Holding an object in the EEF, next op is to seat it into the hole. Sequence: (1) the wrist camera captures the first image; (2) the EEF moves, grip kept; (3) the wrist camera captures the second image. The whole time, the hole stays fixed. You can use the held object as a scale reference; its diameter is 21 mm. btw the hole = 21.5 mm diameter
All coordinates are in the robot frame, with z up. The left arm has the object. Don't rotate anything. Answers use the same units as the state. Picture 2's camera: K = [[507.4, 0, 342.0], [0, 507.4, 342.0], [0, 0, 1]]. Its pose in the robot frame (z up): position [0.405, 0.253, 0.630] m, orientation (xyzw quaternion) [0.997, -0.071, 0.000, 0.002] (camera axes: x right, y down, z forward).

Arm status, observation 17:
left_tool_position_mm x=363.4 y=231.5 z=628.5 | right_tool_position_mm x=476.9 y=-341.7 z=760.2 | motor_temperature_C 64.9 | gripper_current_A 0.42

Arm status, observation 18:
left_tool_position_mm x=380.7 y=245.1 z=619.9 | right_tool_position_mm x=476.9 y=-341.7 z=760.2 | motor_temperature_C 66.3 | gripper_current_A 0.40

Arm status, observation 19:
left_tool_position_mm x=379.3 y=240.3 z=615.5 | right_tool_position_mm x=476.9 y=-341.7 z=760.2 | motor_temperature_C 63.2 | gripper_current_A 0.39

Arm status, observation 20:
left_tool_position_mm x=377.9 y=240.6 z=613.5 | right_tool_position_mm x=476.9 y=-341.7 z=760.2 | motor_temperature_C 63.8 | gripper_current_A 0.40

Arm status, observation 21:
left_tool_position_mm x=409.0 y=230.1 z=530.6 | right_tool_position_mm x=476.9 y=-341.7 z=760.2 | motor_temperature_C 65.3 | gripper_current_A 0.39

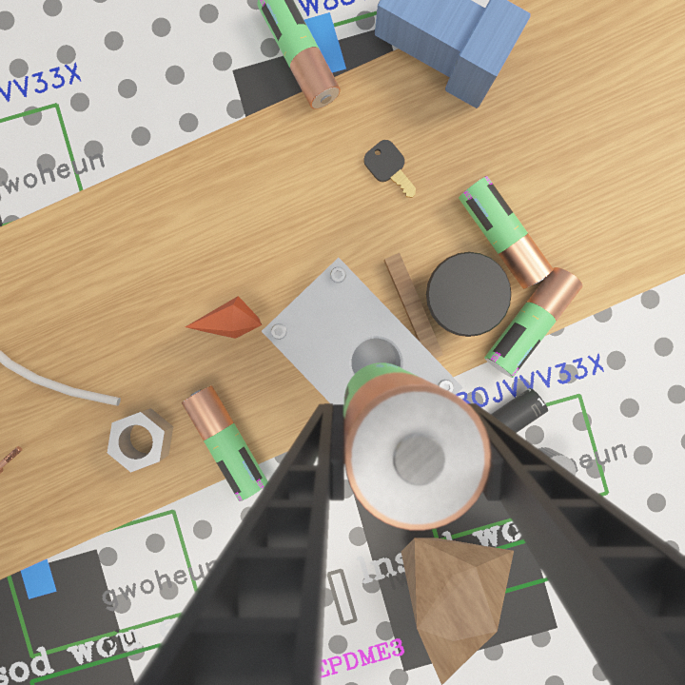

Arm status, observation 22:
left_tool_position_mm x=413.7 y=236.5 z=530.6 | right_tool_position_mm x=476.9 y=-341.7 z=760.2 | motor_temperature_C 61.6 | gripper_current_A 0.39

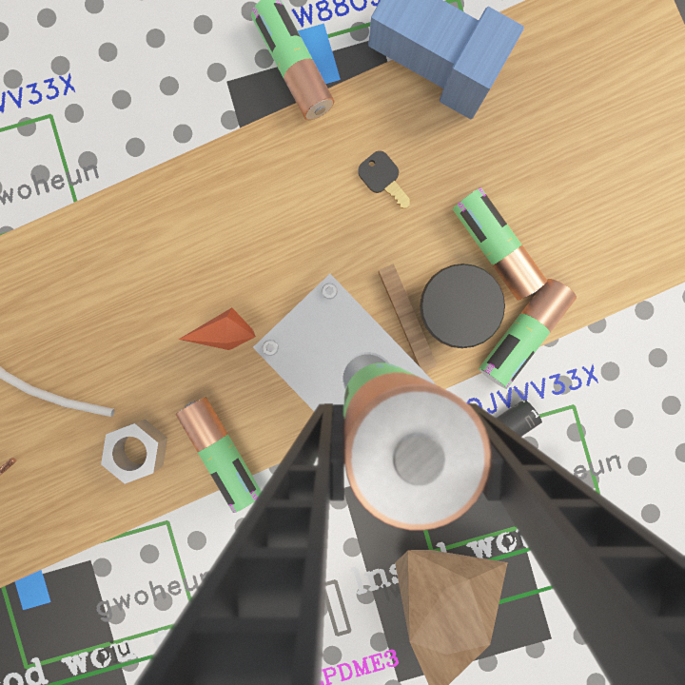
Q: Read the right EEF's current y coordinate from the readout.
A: -341.7
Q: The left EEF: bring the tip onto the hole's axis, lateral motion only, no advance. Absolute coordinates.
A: x=413.6 y=236.4 z=530.6
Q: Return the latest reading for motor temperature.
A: 61.6 C
